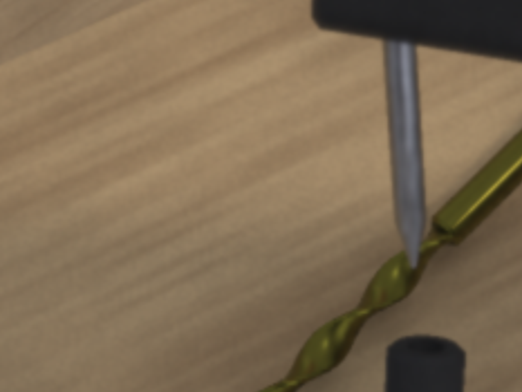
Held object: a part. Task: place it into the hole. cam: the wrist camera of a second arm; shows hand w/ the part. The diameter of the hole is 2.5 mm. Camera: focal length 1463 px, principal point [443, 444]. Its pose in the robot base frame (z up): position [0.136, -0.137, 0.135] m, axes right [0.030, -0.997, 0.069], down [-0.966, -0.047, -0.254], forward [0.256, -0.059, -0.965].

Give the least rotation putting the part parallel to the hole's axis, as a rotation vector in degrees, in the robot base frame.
[4, 1, -5]
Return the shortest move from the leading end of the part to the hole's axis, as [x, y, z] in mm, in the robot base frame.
[0.2, -1.1, -0.2]
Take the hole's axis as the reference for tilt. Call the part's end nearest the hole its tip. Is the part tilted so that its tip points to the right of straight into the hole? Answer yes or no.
yes
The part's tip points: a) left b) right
b
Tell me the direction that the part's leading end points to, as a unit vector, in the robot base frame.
[-0.77, -0.12, -0.62]
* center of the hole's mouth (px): [426, 346]
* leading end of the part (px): [413, 267]
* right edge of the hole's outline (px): [446, 347]
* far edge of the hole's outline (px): [426, 339]
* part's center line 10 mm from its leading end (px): [403, 105]
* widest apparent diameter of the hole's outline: 39 px
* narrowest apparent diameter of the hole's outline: 13 px
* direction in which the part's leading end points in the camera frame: [0.05, 0.91, 0.41]
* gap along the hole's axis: 5 mm
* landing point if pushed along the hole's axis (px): [409, 346]
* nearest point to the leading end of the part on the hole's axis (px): [430, 266]
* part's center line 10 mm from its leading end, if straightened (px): [421, 105]
